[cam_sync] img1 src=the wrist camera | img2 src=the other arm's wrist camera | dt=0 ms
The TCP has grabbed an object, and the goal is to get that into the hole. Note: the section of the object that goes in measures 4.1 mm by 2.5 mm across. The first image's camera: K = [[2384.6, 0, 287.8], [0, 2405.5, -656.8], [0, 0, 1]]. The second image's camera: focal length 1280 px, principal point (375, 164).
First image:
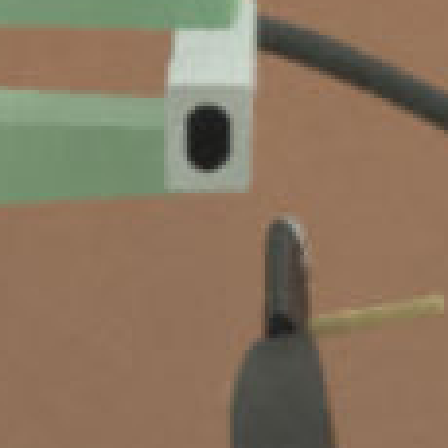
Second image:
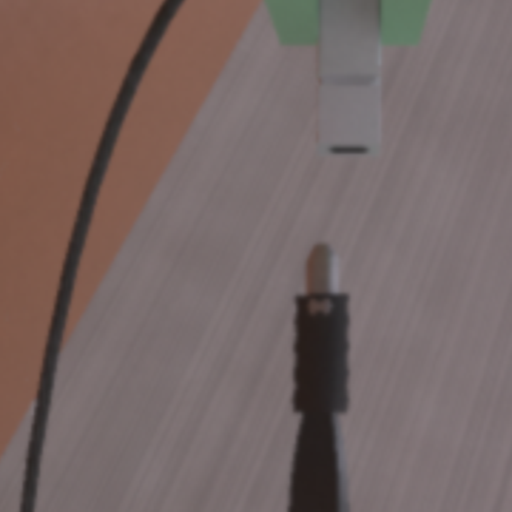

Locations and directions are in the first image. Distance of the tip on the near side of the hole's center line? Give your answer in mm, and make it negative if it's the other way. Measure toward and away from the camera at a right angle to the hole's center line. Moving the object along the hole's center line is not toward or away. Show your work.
The first image: tip at (287, 236), hole at (207, 138)
The second image: tip at (322, 244), hole at (348, 149)
Let g be the gap along the axis, d the offset away from the first image's camera, and s the offset to the right in the first image
s ≈ 5.8 mm
In the first image it looks 5.7 mm out along the axis: 0.32 g + 0.95 d - 0.05 s = 5.7
In the second image it looks 11.6 mm out along the axis: 0.96 g - 0.01 d + 0.29 s = 11.6
Solving: g = 10.4 mm, d = 2.8 mm
Answer: -2.8
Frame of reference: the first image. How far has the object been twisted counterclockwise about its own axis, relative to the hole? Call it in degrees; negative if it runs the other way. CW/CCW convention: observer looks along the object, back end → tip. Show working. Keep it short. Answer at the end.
Across its tip, its midline runs from (277, 238) to (296, 235)
Matched to the hole, that would run from (277, 236) to (297, 236)
So it's rolled about 10° counterclockwise
Answer: 10
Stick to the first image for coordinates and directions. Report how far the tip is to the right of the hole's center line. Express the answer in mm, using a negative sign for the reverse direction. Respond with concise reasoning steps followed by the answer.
Tip at (287, 236), hole at (207, 138)
Gap along the axis ≈ 10.4 mm
Pushed straight in, it lands at (287, 182)
Its miss has a component of 81.4 px right
Scale that way ≈ 13.97 px/mm
Offset = 81.4 / 13.97 = 5.8 mm
Answer: 5.8
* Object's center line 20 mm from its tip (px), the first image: (287, 364)
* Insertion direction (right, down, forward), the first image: [0.00, 0.00, 1.00]
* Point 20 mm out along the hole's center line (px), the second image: (347, 315)
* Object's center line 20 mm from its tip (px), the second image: (320, 410)
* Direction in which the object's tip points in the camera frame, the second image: [0.00, -0.96, 0.28]
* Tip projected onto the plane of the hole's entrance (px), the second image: (323, 163)
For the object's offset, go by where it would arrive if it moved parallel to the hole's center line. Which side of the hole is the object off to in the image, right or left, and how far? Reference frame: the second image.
Left, 3.0 mm
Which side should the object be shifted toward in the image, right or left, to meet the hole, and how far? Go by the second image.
Right, 3.0 mm
